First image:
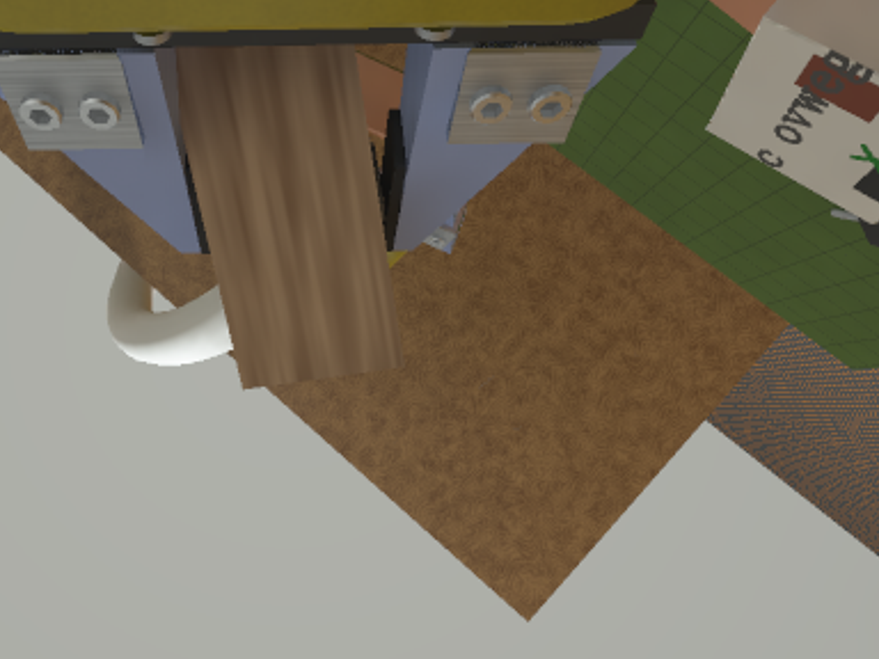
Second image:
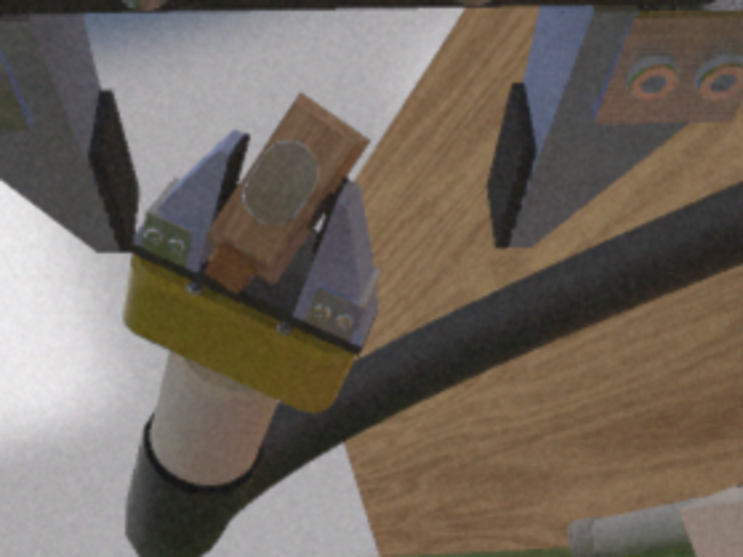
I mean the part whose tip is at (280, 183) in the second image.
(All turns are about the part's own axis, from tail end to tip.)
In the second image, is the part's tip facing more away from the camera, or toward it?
toward

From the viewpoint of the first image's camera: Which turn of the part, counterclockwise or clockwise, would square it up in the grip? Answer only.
clockwise
